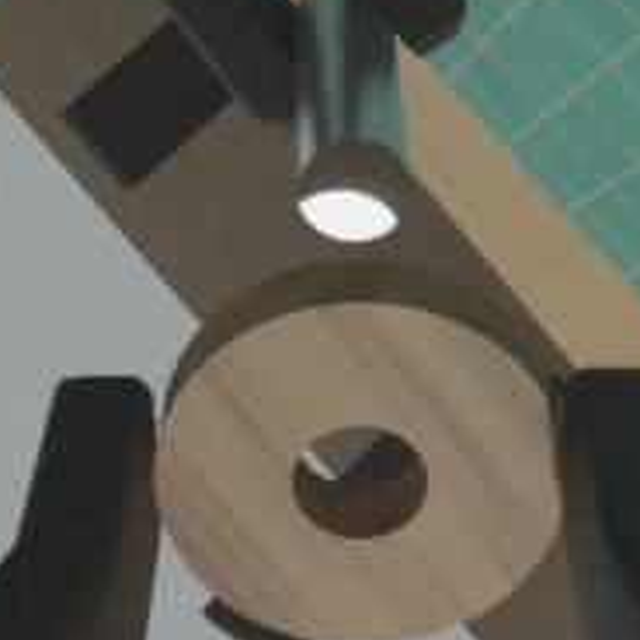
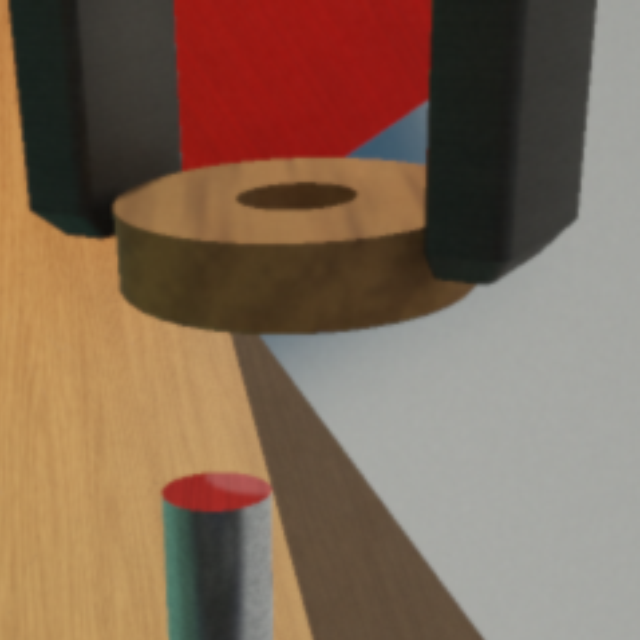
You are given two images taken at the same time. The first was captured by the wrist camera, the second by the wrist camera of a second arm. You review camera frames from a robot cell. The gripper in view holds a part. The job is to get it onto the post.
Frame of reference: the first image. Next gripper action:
Tilt the part's back end 3° away from the camera, pivoting on its leading end. Move the part 0.06 cm right and 1.09 cm toward the camera. Then guide it straight on.
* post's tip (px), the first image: (355, 189)
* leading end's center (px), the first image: (359, 431)
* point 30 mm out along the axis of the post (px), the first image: (371, 461)
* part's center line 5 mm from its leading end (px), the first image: (360, 475)
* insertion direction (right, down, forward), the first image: [0.00, -0.52, 0.85]
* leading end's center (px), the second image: (297, 280)
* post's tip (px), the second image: (216, 490)
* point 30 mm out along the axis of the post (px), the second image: (202, 19)
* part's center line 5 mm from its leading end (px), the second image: (296, 208)
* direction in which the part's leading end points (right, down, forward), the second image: [0.05, 0.87, 0.50]
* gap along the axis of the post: 1.23 cm
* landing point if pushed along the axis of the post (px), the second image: (297, 445)
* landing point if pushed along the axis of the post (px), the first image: (354, 327)

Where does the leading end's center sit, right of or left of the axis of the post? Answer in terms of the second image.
right

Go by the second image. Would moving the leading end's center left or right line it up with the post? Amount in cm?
left, 0.59 cm
